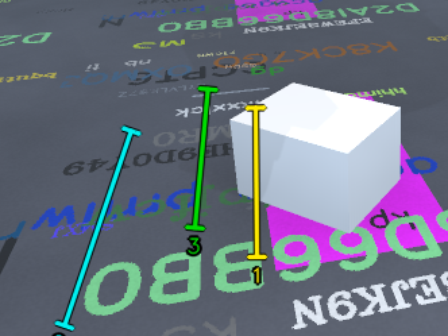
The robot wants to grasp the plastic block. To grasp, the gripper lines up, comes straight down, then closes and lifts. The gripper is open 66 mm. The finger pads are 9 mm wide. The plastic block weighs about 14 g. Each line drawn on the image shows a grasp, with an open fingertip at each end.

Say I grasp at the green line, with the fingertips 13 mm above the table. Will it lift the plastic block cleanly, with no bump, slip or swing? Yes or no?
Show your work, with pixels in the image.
Open fingertips: (207, 89) and (195, 227)
Way in: clear.
Between the pads: nothing. They close 2 mm to the side of it.
Answer: No
